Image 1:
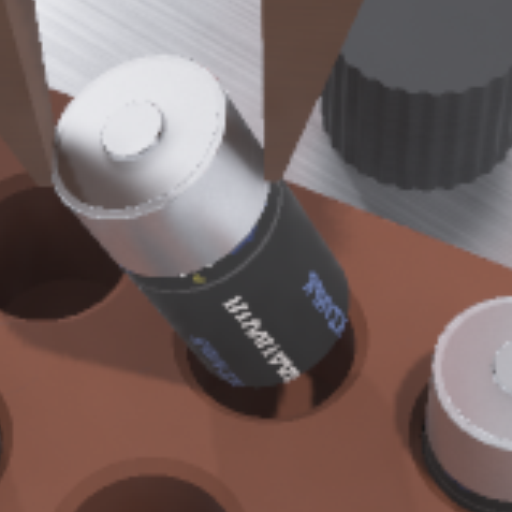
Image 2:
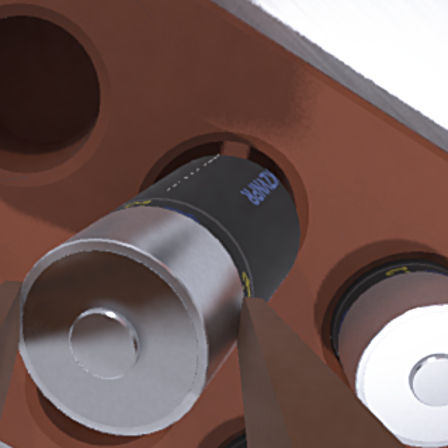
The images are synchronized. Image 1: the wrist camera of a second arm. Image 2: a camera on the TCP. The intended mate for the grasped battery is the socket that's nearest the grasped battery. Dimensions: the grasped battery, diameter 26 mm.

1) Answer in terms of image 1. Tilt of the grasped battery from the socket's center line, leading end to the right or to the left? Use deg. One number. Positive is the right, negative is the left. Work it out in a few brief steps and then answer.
Leading end at [270, 312]
50 mm back along its center line: [135, 133]
If it were straight, that would be at [266, 108]
The difference has a component of 131.4 px to the left
At about 7.61 px/mm, that's 131.4 / 7.61 = 17.3 mm
Its tail end leans asin(17.3 / 50) = 20° that way, so its leading end points to the right
Answer: 20
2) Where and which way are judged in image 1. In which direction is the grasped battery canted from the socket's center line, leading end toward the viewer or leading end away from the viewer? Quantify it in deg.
2° away
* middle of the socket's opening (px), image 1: [270, 337]
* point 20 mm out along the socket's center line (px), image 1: [269, 266]
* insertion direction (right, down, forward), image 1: [-0.01, 0.56, 0.83]
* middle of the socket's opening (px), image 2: [220, 219]
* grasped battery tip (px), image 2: [223, 230]
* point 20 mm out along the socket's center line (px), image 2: [228, 254]
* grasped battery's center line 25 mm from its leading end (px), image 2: [174, 277]
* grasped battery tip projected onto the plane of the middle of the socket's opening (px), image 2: [221, 219]
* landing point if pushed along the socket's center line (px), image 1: [271, 337]
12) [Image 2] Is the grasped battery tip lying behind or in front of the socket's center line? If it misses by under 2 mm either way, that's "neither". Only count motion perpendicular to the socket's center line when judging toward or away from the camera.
neither
